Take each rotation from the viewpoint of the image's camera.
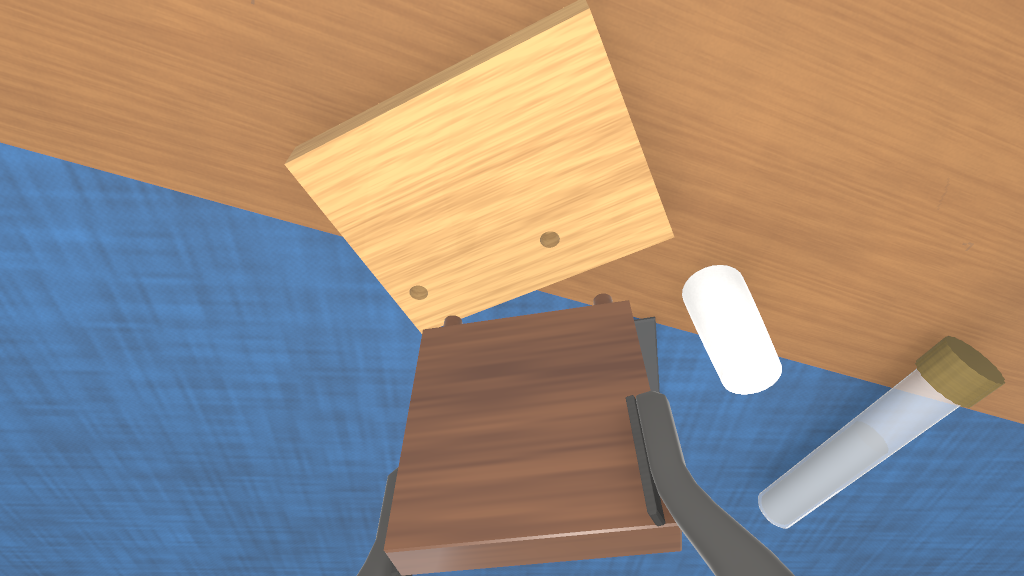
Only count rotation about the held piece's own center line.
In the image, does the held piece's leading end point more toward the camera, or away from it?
away
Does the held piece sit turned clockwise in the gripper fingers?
yes
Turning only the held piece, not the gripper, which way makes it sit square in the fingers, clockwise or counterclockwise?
counterclockwise
